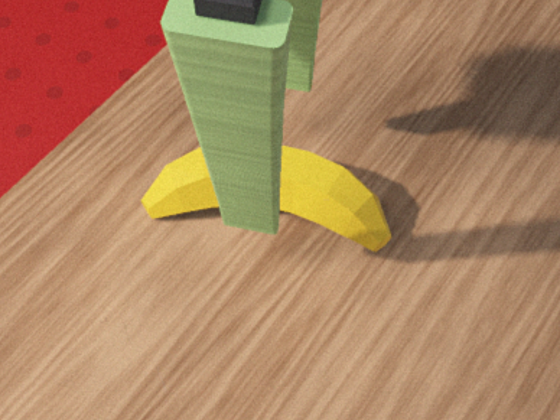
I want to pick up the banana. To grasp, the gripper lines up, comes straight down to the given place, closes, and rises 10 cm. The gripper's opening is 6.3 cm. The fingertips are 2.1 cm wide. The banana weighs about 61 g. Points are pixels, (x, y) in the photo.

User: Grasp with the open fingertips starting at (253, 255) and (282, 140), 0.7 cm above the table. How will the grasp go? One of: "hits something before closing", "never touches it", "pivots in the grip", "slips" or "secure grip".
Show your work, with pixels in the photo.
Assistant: Way in: clear.
The fingers overlap it by 2.2 cm from their tips.
Width at the pads: 3.4 cm
Once gripped, the pads press on it about 5° from head-on.
Weight: about 61 g
Center of mass: (269, 185), 0.5 cm horizontally from the middle of where it's gripped
The pads can hold that.
Answer: secure grip
